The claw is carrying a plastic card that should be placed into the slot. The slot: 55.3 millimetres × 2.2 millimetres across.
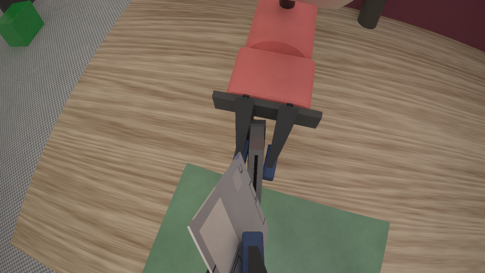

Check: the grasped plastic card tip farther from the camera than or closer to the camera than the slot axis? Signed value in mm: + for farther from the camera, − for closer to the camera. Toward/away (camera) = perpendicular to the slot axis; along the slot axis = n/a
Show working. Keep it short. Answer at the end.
Leading end at (254, 191), slot at (254, 190)
Gap along the axis ≈ 12.6 mm
Pushed straight in, it lands at (255, 180)
Its miss has a component of 10.4 px closer to the camera
Scale that way ≈ 1.21 px/mm
Offset = 10.4 / 1.21 = 8.6 mm
Answer: -8.6
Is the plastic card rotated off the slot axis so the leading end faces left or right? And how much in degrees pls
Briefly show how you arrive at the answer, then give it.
Leading end at (254, 191)
50 mm back along its center line: (239, 235)
If it were straight, that would be at (251, 254)
The difference has a component of 13.1 px left
At about 2.15 px/mm, that's 13.1 / 2.15 = 6.1 mm
Its rear end leans asin(6.1 / 50) = 7° that way, so its leading end points right
Answer: Right, 7°
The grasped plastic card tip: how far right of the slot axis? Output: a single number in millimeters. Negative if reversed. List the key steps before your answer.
Leading end at (254, 191), slot at (254, 190)
Gap along the axis ≈ 12.6 mm
Pushed straight in, it lands at (255, 180)
Its miss has a component of 0.3 px right
Scale that way ≈ 1.51 px/mm
Offset = 0.3 / 1.51 = 0.2 mm
Answer: 0.2
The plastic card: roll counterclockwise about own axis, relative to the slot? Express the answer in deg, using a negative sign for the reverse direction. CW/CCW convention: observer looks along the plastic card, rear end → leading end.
23
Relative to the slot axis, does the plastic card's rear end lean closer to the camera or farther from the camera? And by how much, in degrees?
Closer, 13°
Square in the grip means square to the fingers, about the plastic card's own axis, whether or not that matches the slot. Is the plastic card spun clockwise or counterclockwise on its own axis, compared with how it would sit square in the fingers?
Counterclockwise
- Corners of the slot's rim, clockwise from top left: (254, 155), (258, 155), (254, 220), (251, 220)
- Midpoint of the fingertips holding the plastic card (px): (237, 236)
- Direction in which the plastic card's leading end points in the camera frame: [0.18, -0.22, 0.96]
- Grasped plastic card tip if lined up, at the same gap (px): (253, 202)
